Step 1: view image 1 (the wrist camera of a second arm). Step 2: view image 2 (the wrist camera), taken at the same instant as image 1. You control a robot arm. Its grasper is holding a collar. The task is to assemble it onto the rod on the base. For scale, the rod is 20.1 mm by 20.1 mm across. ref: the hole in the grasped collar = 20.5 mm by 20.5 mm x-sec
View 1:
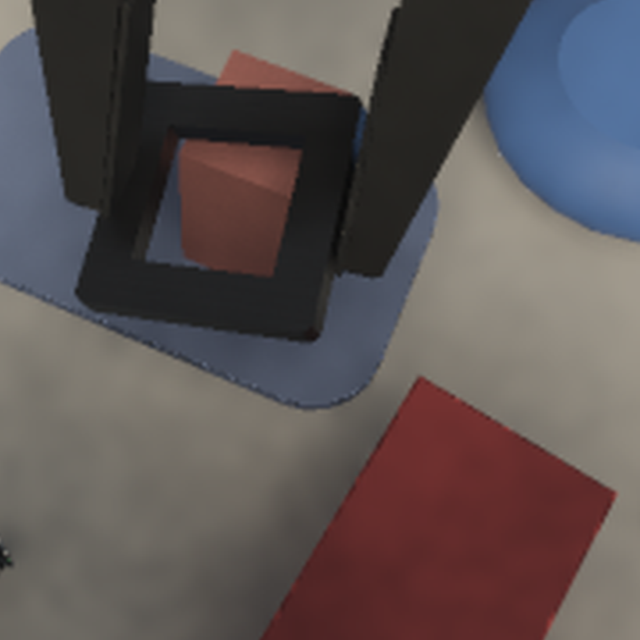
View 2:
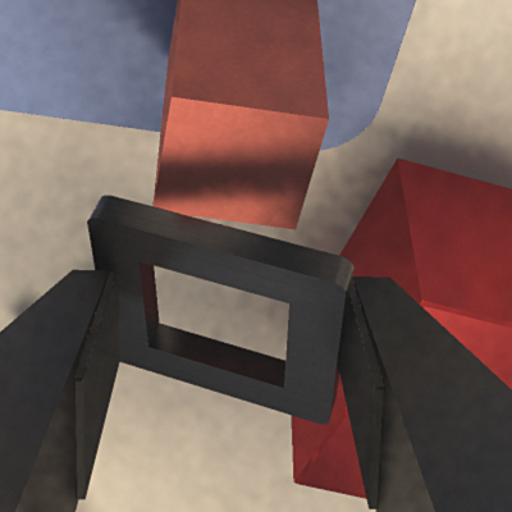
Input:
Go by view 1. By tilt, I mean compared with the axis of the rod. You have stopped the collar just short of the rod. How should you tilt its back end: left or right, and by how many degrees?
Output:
Right, 19°

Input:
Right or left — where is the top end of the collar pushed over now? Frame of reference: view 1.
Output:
It is pushed over to the left.

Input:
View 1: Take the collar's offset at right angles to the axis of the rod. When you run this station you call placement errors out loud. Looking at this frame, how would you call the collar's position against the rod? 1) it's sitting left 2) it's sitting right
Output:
1

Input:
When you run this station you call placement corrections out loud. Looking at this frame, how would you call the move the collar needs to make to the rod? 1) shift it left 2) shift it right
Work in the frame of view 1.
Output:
2

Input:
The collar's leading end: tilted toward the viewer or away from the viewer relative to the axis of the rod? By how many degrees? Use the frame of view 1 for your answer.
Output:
away, 2°

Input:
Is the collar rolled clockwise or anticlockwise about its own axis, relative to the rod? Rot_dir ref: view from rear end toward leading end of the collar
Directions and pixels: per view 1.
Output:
anticlockwise

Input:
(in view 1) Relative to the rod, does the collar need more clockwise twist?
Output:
Yes.

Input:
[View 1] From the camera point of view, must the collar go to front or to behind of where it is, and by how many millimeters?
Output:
To behind, 18.2 mm

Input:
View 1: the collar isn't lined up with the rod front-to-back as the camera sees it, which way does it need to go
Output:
back, away from the camera

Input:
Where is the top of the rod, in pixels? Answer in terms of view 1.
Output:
(268, 123)

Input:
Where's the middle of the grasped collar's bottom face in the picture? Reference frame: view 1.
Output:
(228, 210)

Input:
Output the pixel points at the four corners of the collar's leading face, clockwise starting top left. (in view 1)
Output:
(149, 94), (371, 110), (319, 345), (84, 311)

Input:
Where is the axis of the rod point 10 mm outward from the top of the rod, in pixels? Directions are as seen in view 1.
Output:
(271, 88)

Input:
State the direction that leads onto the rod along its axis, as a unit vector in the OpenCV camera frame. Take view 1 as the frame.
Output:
[0.02, 0.54, 0.84]

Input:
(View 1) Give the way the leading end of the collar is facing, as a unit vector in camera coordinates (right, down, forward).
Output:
[0.34, 0.49, 0.80]

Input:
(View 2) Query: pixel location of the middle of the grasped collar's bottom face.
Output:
(224, 301)

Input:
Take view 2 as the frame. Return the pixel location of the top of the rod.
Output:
(236, 166)

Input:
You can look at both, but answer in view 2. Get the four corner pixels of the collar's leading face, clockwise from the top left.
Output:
(99, 190), (355, 258), (336, 401), (120, 335)

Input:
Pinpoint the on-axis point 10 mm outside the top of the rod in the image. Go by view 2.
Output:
(236, 220)

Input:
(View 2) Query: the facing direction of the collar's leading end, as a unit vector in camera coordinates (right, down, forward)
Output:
[0.35, -0.68, 0.65]

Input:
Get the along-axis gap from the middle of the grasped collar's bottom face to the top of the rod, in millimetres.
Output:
6.9 mm

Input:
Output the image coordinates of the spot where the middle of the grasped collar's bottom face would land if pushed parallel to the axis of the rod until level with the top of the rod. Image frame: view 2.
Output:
(225, 264)

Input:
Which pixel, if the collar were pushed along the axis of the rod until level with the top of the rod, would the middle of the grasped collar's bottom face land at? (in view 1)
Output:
(227, 232)

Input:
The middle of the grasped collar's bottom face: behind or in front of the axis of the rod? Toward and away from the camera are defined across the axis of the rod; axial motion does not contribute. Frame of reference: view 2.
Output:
behind
